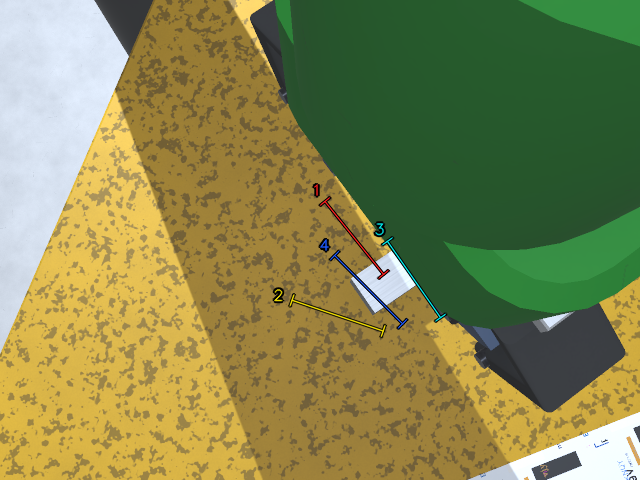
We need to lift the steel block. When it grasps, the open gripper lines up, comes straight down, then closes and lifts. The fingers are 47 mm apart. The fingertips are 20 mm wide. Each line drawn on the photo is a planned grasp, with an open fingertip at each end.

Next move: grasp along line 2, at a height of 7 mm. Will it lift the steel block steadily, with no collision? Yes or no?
No
